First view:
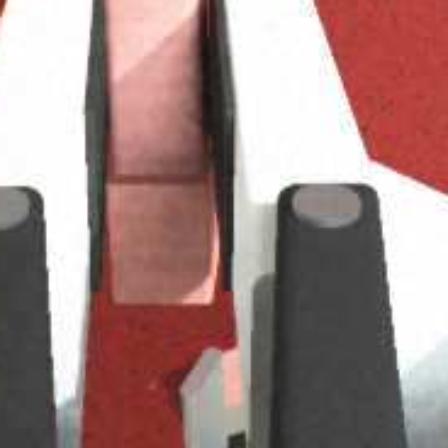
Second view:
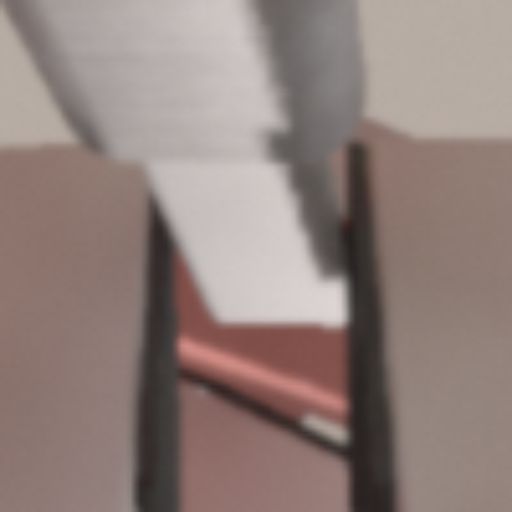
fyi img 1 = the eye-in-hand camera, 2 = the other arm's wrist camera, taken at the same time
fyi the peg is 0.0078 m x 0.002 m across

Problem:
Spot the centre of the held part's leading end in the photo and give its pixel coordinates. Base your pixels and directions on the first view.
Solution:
(170, 268)

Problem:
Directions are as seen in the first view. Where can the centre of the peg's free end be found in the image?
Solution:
(201, 371)

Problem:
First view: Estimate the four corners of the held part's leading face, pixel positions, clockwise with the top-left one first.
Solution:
(133, 233), (222, 234), (211, 306), (112, 305)

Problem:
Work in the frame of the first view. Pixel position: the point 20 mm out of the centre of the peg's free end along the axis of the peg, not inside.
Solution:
(190, 211)

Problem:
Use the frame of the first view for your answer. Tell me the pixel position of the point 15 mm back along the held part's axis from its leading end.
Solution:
(163, 131)

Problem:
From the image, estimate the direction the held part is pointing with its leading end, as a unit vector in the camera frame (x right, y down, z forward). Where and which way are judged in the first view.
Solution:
[0.06, 0.95, 0.30]

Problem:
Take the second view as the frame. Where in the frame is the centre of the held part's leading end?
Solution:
(282, 285)

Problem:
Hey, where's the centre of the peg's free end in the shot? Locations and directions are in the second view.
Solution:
(282, 303)

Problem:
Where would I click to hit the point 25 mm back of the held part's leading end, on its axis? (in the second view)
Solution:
(247, 333)

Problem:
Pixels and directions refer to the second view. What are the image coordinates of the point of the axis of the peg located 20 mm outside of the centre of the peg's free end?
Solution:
(302, 363)

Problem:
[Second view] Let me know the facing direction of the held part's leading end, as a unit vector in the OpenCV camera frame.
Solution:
[0.07, -0.11, -0.99]

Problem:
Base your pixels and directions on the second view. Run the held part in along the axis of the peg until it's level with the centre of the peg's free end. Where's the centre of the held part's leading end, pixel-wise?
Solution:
(269, 244)

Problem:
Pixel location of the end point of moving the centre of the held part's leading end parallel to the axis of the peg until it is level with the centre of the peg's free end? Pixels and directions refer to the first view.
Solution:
(177, 359)

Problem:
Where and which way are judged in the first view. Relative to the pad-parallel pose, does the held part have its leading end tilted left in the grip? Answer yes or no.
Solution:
No

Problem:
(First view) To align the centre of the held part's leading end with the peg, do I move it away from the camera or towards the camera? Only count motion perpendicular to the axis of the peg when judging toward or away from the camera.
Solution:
Towards

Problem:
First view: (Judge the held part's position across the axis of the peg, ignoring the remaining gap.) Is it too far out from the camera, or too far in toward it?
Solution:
Too far out from the camera, 2.1 mm.

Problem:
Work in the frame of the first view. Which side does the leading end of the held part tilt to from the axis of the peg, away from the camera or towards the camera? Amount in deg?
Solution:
9° towards

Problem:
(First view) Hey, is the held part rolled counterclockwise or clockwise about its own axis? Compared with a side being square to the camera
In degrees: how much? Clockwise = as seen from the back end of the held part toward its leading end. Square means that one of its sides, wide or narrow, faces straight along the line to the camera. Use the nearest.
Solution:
7° clockwise

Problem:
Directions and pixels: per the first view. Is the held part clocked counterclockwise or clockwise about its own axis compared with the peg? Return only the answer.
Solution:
Counterclockwise

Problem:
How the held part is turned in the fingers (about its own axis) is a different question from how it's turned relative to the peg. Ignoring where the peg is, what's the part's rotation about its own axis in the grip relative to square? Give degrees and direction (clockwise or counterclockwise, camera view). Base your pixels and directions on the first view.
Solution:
7° clockwise

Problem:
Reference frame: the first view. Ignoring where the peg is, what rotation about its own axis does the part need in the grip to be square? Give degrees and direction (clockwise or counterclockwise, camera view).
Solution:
7° counterclockwise
